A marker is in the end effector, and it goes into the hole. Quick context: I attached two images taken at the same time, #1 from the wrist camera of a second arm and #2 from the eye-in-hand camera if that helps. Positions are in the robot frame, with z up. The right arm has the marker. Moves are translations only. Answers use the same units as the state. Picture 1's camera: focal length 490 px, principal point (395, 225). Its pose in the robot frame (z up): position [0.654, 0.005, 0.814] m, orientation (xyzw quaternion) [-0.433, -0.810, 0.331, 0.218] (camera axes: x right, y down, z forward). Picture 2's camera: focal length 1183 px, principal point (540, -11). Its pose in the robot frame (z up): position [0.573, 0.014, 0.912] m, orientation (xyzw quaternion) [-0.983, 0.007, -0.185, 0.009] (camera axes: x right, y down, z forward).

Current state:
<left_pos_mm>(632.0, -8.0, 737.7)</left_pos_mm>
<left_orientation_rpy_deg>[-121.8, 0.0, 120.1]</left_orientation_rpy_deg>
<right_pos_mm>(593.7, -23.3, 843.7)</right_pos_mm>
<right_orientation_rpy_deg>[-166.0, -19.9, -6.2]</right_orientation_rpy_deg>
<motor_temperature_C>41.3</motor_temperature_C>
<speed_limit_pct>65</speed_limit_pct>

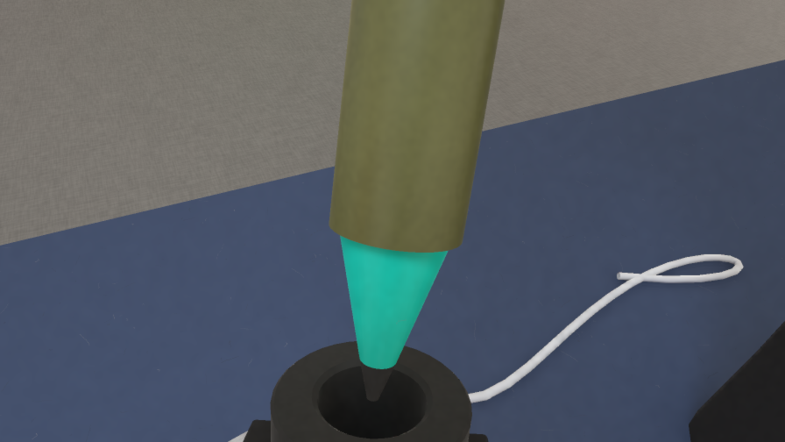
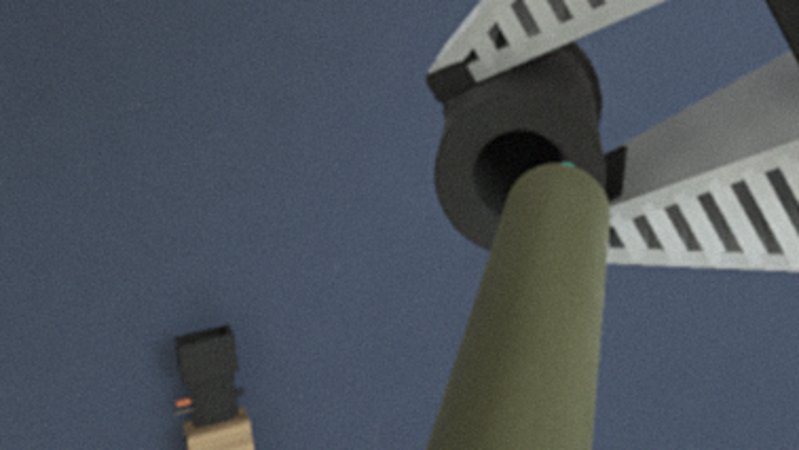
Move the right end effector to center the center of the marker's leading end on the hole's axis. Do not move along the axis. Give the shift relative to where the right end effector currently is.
(-5.7, -3.3, -3.0)
